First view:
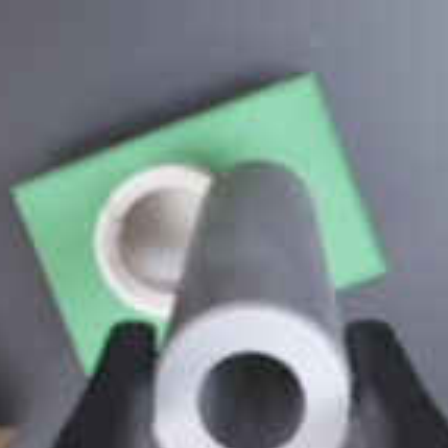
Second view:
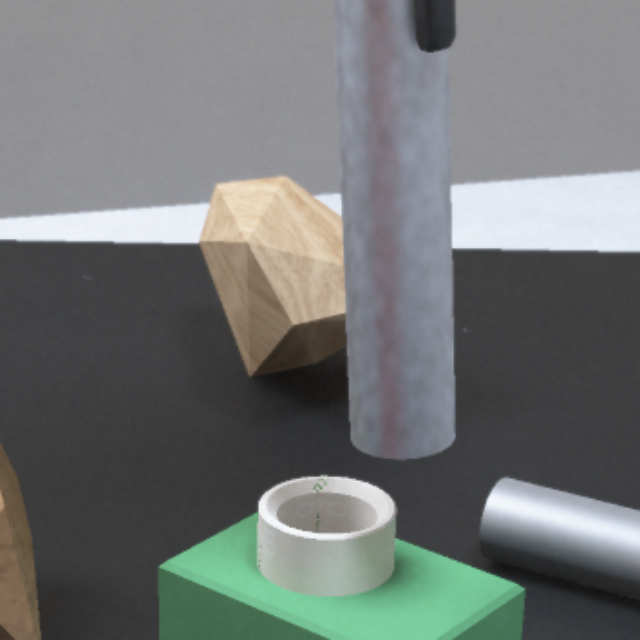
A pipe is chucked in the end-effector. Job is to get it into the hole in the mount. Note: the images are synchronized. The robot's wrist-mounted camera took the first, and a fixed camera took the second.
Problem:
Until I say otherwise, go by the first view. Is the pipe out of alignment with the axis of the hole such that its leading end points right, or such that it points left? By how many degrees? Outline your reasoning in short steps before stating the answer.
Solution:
Leading end at (257, 217)
50 mm back along its center line: (254, 294)
If it were straight, that would be at (264, 267)
The difference has a component of 9.2 px left
At about 8.18 px/mm, that's 9.2 / 8.18 = 1.1 mm
Its tail end leans asin(1.1 / 50) = 1° that way, so its leading end points right
=> 1° right
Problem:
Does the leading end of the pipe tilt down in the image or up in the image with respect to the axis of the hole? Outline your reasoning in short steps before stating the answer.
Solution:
Leading end at (257, 217)
50 mm back along its center line: (254, 294)
If it were straight, that would be at (264, 267)
The difference has a component of 27.3 px down in the image
At about 8.09 px/mm, that's 27.3 / 8.09 = 3.4 mm
Its tail end leans asin(3.4 / 50) = 4° that way, so its leading end points up in the image
=> Up
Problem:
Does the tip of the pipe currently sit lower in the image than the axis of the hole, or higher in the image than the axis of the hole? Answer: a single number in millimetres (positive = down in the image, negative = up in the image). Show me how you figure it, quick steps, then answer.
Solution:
Leading end at (257, 217), hole at (171, 242)
Gap along the axis ≈ 19.1 mm
Pushed straight in, it lands at (255, 204)
Its miss has a component of 38.0 px up in the image
Scale that way ≈ 5.71 px/mm
Offset = 38.0 / 5.71 = 6.7 mm
=> -6.7
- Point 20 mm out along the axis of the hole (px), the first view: (165, 259)
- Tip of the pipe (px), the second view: (403, 436)
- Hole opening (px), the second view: (327, 505)
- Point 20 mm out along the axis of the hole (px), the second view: (330, 409)
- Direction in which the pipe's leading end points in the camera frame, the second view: [0.06, 0.90, 0.43]
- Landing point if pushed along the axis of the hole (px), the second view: (398, 529)
